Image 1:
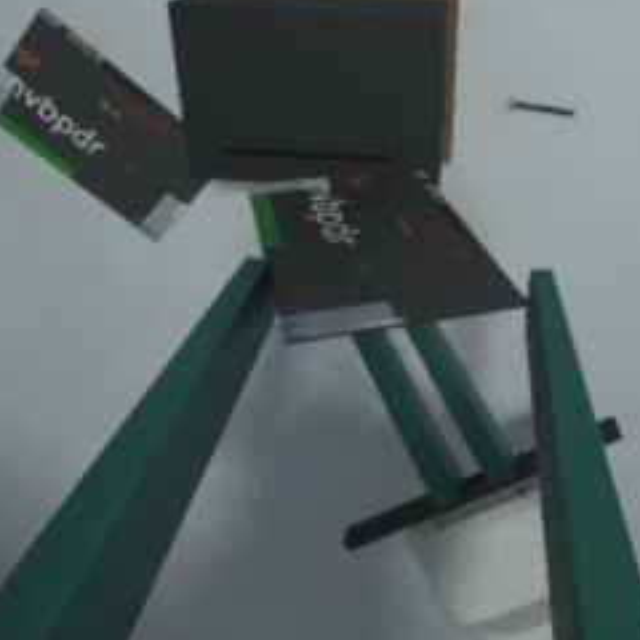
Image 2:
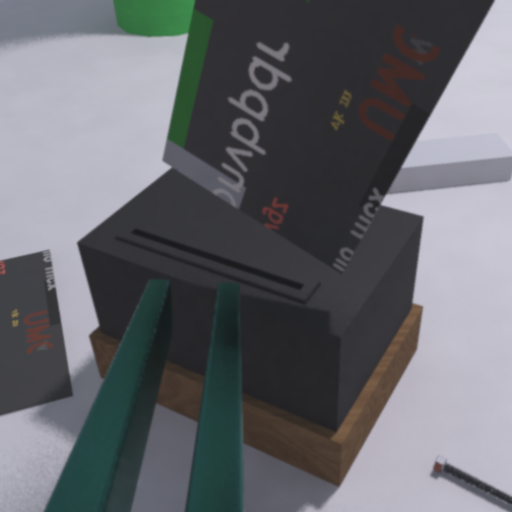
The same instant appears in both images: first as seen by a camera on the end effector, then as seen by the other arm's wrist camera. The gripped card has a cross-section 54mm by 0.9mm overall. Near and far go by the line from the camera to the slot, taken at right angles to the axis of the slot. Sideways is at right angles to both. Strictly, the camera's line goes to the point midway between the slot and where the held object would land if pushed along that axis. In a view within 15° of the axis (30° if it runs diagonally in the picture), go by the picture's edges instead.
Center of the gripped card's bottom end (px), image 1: (337, 177)
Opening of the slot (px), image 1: (306, 155)
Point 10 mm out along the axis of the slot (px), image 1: (299, 165)
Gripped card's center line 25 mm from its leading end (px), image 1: (354, 209)
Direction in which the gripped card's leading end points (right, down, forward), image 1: [-0.33, -0.46, 0.82]
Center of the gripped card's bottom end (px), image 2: (250, 215)
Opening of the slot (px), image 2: (212, 257)
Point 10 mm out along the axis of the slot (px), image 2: (208, 227)
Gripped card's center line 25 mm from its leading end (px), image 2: (278, 138)
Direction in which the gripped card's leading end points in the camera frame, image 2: [-0.26, 0.61, 0.75]
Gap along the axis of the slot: 17.9 mm
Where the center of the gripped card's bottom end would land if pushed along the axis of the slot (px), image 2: (253, 271)
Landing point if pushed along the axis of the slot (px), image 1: (346, 157)
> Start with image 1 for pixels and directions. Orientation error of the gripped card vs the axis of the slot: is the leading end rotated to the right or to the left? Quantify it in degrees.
Left, 18 degrees
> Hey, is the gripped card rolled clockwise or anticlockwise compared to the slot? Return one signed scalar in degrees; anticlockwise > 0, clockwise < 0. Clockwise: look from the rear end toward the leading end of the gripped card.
1
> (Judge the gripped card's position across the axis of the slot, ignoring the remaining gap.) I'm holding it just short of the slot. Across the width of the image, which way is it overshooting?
To the right.
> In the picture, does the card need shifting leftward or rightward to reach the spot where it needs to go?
It needs shifting leftward.
